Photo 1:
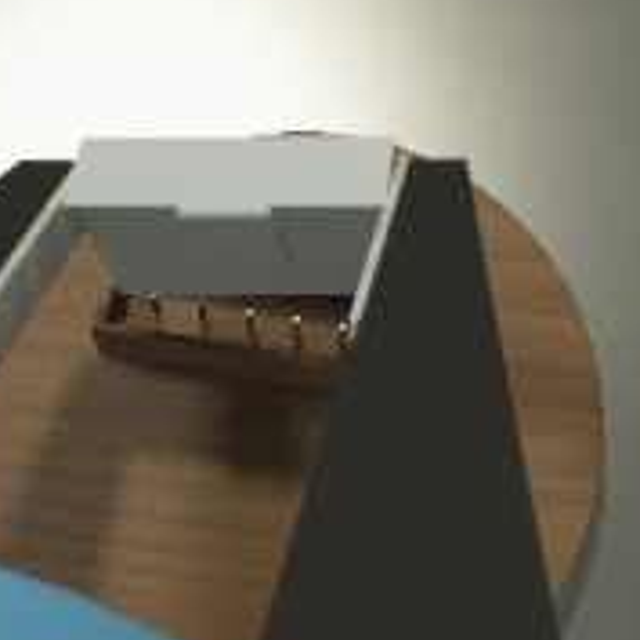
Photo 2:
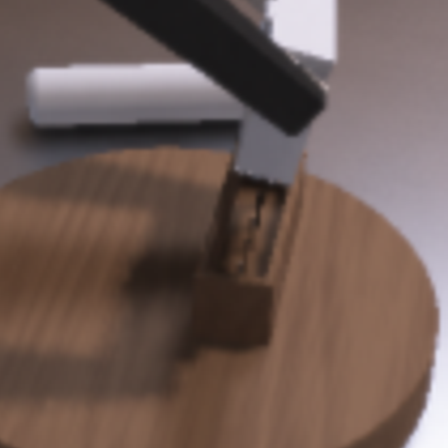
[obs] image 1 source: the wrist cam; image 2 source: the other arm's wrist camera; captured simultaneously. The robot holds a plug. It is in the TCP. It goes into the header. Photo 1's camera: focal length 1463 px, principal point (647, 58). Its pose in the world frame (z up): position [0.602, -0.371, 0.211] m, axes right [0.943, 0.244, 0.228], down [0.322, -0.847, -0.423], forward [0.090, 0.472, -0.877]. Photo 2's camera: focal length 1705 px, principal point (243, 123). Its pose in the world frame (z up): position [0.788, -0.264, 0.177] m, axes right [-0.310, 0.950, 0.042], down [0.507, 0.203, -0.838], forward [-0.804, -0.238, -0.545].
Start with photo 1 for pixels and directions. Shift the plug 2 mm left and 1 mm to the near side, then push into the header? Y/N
No. Swing the plug's upper end 11° right and 15° to the near side, pivoting on its lower end. Roll it 4° clockwise, as seen from its upper end. Then make that move, and guide it straight in.
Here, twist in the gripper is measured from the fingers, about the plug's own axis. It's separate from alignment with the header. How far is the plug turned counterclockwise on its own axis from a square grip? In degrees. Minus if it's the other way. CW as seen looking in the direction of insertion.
0
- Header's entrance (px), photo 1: (249, 308)
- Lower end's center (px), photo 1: (267, 263)
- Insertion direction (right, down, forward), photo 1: [-0.23, 0.42, 0.88]
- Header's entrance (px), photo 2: (253, 208)
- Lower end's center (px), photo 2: (267, 138)
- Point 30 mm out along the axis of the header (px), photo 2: (262, 41)
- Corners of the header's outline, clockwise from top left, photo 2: (242, 146), (297, 153), (266, 278), (204, 270)
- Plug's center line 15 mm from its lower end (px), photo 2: (295, 46)
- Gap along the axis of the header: 15 mm
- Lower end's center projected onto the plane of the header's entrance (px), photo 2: (262, 217)
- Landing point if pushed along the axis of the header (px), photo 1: (267, 297)
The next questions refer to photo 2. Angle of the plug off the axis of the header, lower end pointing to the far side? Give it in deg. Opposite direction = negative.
-13
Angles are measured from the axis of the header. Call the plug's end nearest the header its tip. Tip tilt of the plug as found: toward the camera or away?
As found, the tip is tilted 13° toward the camera.
